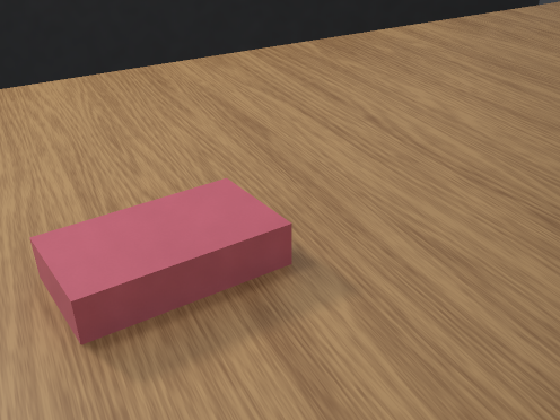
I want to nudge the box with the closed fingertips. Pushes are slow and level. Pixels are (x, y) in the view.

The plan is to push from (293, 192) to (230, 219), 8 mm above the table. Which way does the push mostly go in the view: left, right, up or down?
left

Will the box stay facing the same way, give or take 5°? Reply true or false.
true
